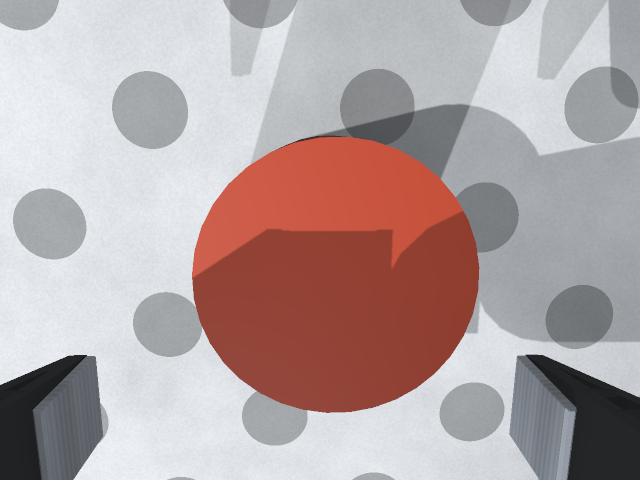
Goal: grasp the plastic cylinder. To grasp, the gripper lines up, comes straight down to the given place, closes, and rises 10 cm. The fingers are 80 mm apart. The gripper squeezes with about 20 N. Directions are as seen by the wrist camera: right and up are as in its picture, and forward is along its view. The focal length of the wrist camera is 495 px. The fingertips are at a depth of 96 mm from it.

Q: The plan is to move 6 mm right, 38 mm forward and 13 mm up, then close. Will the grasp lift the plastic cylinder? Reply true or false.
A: true

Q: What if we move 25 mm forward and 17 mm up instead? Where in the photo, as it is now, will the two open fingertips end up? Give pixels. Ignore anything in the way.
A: [145, 291] and [471, 292]

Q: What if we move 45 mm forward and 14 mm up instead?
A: [170, 296] and [451, 296]

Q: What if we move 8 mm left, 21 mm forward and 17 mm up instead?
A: [106, 296] and [443, 296]

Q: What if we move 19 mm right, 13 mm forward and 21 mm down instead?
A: [211, 475] and [573, 473]

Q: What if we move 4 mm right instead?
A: [123, 396] and [535, 394]
